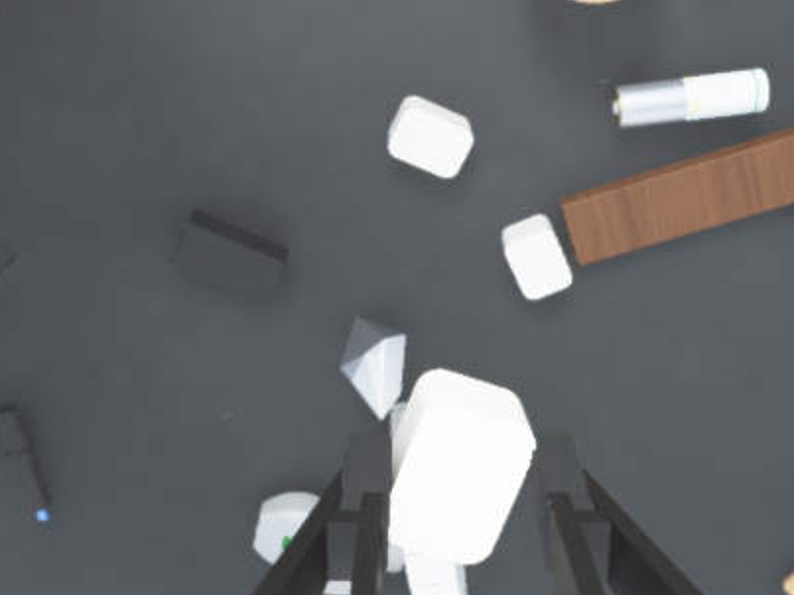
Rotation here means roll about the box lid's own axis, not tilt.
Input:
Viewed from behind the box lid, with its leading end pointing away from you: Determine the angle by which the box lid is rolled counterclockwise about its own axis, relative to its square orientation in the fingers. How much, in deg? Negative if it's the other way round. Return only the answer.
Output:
-20

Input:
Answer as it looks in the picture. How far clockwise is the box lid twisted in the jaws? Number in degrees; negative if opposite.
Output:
20

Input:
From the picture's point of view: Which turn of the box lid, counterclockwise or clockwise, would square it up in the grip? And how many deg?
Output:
counterclockwise, 20°

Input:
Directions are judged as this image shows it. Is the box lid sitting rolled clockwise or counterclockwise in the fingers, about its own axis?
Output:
clockwise
